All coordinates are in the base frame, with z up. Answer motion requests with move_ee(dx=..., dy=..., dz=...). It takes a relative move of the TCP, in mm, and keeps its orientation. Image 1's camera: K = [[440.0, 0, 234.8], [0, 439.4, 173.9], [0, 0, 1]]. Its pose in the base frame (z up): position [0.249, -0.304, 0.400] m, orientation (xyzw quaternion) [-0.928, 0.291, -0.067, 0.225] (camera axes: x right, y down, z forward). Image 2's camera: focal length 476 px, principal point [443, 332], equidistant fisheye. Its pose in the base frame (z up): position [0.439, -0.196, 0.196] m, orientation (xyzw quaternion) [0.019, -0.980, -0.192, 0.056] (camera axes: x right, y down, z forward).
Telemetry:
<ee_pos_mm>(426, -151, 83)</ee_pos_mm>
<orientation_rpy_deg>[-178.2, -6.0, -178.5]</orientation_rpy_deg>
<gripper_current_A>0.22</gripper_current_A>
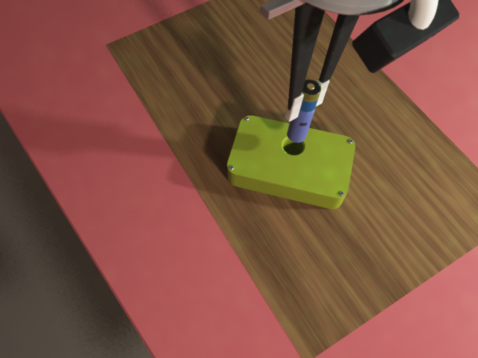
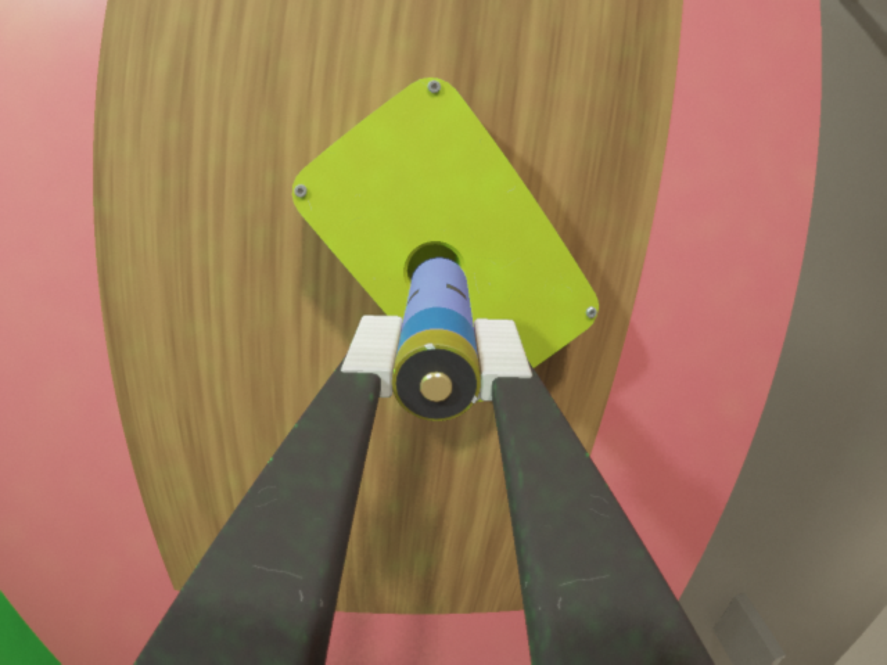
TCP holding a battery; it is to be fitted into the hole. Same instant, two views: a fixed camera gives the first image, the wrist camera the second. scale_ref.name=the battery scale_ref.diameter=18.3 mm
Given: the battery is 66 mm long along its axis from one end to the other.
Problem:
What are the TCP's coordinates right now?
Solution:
(426, -151, 83)

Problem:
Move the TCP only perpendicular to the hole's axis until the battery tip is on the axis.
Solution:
move_ee(dx=0, dy=1, dz=0)
